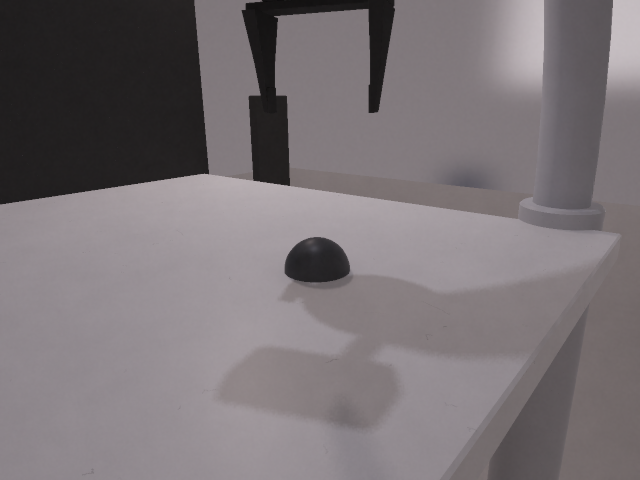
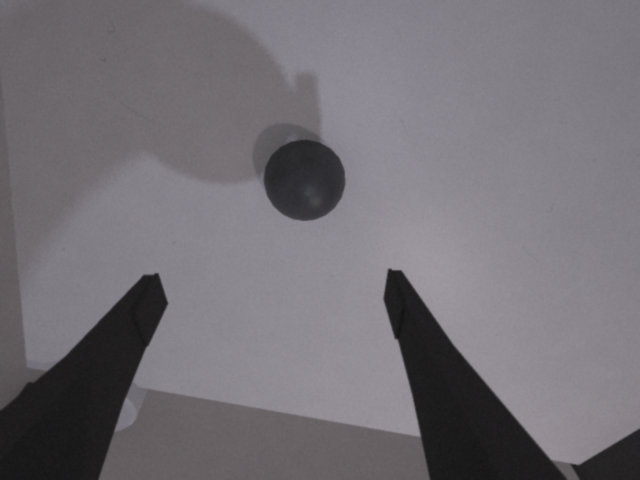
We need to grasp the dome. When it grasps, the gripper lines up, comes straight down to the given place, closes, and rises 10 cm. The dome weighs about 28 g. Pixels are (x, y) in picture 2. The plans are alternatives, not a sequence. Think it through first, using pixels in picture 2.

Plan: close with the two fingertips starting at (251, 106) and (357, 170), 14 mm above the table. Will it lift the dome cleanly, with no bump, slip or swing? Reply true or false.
Way in: clear.
The fingers overlap it by 4 mm from their tips.
They only catch its edge, so the first finger pushes it aside.
Answer: false

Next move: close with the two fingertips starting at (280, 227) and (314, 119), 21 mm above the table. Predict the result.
Way in: clear.
The fingers overlap it by 7 mm from their tips.
They meet a corner or a slope.
That's too steep for friction to hold.
Answer: It slips out of the fingers as they lift.
